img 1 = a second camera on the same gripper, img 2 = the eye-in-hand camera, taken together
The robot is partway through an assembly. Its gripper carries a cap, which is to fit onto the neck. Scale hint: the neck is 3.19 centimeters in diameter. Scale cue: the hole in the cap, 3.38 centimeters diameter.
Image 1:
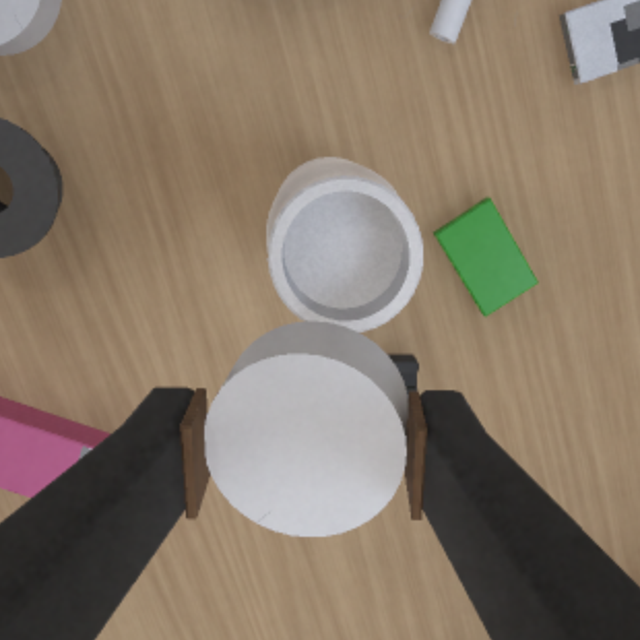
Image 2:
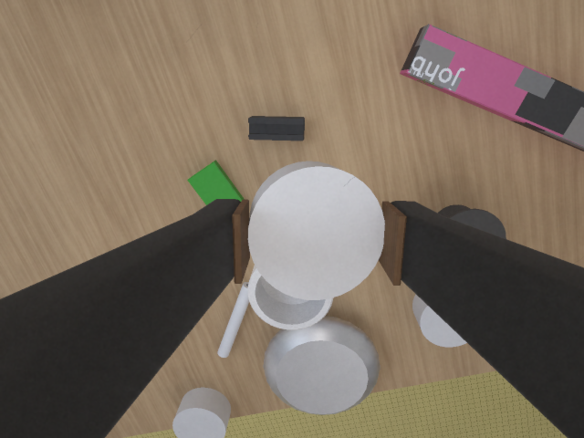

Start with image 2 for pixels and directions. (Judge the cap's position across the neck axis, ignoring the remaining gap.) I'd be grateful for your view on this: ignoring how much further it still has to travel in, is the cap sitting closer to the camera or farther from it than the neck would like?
closer
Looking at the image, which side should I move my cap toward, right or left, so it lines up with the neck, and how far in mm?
Left, 4 mm
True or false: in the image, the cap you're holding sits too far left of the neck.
False
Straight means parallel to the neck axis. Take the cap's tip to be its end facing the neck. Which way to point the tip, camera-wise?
Toward the camera.
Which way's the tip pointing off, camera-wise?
Away from the camera.
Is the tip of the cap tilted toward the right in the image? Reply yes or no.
no
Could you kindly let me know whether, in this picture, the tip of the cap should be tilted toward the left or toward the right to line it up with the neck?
The tip should be tilted toward the right.
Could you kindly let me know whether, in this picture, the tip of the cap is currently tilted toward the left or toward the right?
The tip is tilted toward the left.
